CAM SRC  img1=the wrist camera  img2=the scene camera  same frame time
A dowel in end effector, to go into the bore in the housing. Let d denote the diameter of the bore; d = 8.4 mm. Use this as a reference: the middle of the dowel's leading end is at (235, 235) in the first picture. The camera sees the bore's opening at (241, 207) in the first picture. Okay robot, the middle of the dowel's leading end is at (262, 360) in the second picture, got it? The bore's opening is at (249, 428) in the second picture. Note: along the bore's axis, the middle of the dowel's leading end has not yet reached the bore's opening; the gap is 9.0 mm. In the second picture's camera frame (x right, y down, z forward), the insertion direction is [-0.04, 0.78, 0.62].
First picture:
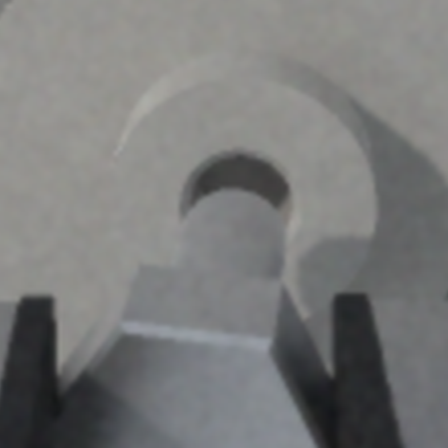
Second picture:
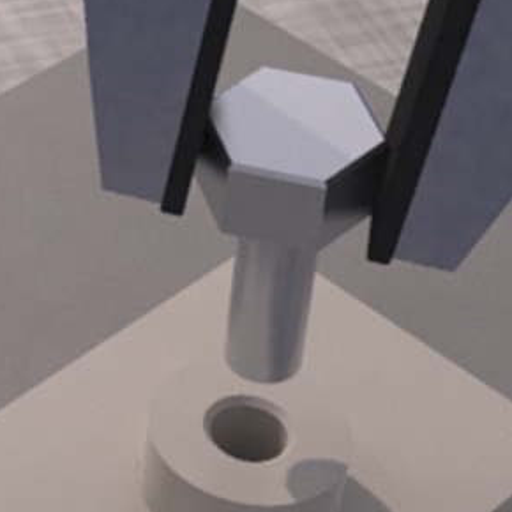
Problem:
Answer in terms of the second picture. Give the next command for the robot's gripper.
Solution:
Tilt the dowel's back end 3° to the right and 3° away from the viewer, pivoting on its tip. Shift the dowel 1 mm toward the viewer. Then push it straight in.
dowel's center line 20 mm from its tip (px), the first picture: (207, 356)
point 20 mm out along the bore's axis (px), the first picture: (231, 306)
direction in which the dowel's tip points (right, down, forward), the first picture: [0.11, -0.26, 0.96]
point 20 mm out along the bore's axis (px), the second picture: (279, 289)
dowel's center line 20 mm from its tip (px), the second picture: (280, 219)
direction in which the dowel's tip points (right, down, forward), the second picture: [0.02, 0.76, 0.65]
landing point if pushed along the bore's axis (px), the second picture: (249, 420)
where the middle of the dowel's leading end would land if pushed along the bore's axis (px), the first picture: (239, 194)
